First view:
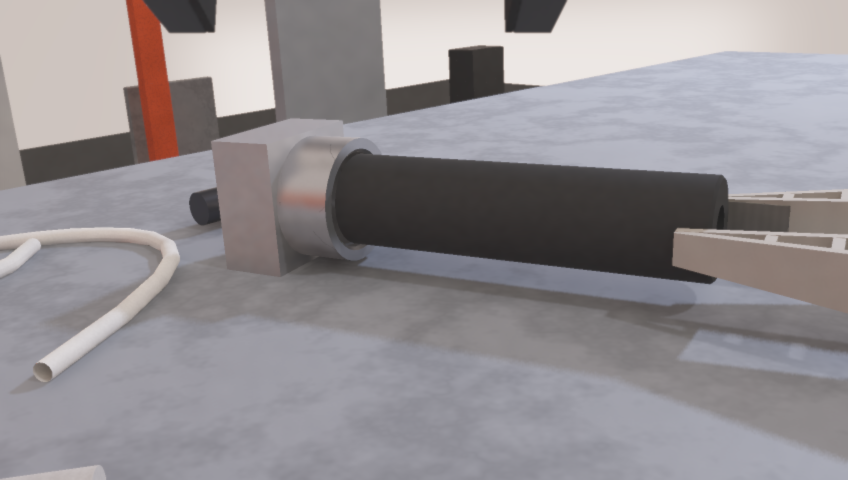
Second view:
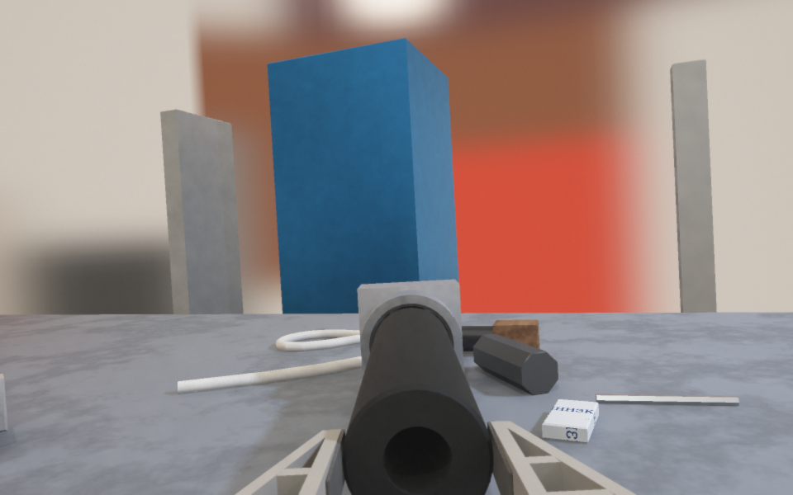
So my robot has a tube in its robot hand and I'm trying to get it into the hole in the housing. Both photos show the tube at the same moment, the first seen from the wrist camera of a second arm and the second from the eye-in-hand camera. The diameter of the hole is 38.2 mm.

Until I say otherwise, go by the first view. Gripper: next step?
It's lined up and straight, so slide it straight in.
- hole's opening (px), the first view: [359, 199]
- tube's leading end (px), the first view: [359, 198]
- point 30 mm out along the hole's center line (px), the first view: [425, 205]
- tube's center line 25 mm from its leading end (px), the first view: [414, 203]
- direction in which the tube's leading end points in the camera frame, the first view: [-0.88, -0.10, 0.46]
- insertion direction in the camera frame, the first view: [-0.89, -0.10, 0.45]
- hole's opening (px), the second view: [411, 345]
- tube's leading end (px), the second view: [411, 345]
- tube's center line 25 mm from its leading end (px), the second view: [412, 356]
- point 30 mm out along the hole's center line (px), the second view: [412, 359]
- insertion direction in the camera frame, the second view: [0.02, -0.02, 1.00]
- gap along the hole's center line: 0 mm
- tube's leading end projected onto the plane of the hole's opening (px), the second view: [411, 344]
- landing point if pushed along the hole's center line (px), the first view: [359, 198]

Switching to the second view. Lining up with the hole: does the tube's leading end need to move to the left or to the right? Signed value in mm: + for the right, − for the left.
0
